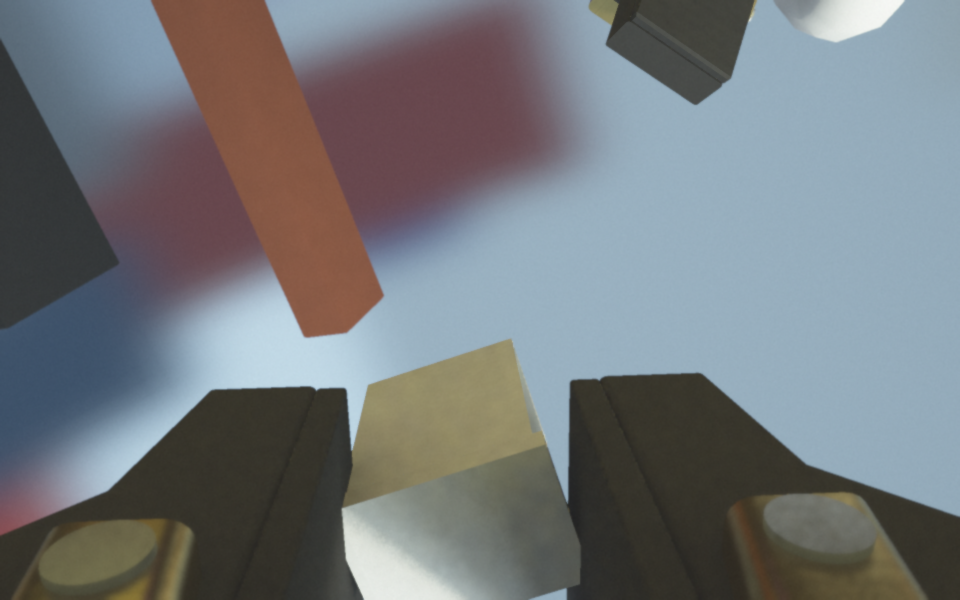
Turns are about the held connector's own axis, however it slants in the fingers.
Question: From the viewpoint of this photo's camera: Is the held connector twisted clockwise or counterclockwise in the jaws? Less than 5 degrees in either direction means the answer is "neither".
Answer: counterclockwise

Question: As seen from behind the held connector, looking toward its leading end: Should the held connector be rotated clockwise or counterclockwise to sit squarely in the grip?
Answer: clockwise

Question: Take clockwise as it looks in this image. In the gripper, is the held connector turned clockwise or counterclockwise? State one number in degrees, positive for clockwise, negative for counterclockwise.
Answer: -17

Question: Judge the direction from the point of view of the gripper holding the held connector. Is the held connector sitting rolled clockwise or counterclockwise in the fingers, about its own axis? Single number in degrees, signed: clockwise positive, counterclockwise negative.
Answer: -17
